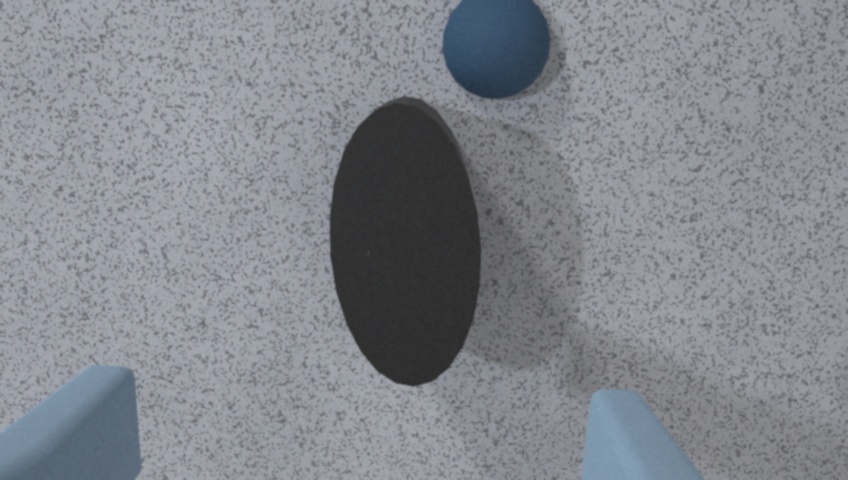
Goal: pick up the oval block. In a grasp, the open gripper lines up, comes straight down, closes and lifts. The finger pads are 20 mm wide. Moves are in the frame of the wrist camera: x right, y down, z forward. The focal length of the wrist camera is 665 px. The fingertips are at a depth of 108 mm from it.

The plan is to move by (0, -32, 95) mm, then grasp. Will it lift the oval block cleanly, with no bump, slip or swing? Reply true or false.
true
